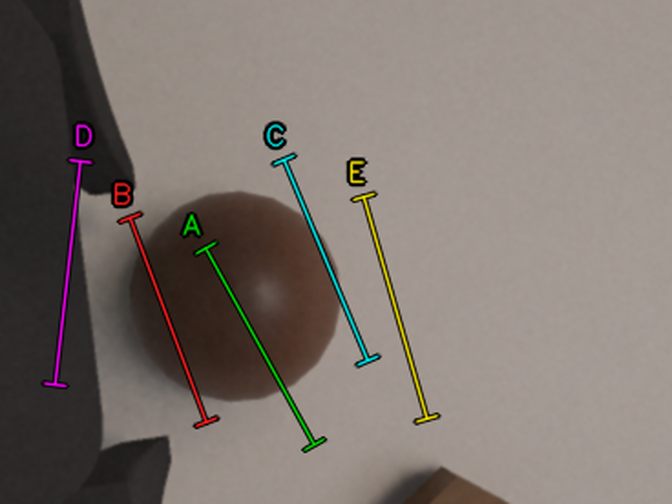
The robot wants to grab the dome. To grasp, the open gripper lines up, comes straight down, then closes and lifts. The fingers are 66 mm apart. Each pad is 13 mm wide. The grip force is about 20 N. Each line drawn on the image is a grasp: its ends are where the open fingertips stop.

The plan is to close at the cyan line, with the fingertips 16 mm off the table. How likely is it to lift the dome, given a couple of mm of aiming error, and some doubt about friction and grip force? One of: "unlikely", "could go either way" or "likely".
unlikely
